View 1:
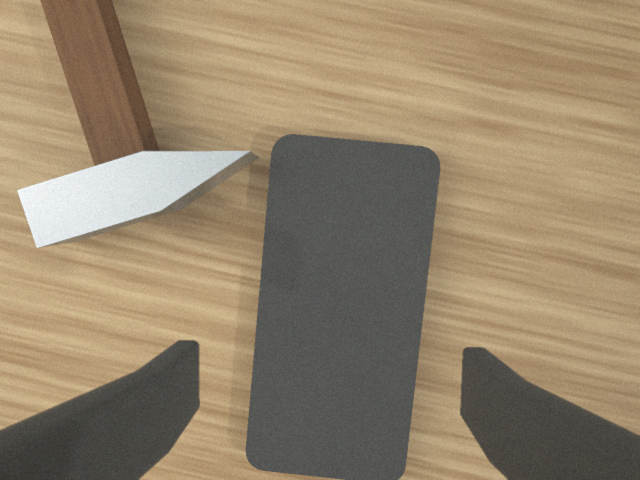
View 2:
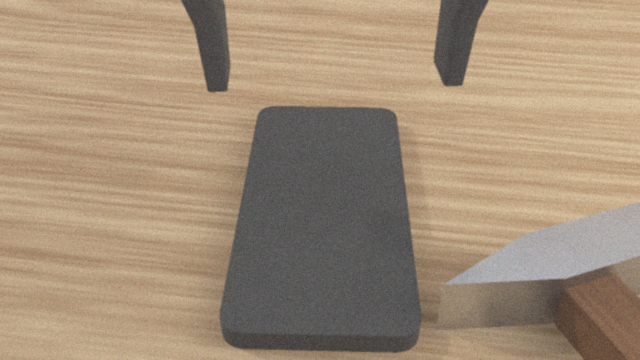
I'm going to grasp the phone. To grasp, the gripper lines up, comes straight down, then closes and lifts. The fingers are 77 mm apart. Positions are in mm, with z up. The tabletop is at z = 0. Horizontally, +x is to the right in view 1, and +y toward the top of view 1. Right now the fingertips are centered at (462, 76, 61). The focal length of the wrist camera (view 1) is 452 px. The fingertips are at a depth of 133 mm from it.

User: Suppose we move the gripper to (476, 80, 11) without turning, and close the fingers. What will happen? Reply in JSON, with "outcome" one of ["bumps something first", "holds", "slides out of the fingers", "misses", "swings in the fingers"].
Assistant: {"outcome": "misses"}

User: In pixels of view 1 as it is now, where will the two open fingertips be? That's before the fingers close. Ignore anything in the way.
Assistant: (270, 318) and (461, 323)

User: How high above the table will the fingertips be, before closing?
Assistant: 11 mm

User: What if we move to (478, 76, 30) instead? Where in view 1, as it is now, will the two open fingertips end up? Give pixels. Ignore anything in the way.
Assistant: (268, 343) and (482, 349)

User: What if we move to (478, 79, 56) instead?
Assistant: (255, 358) and (511, 365)
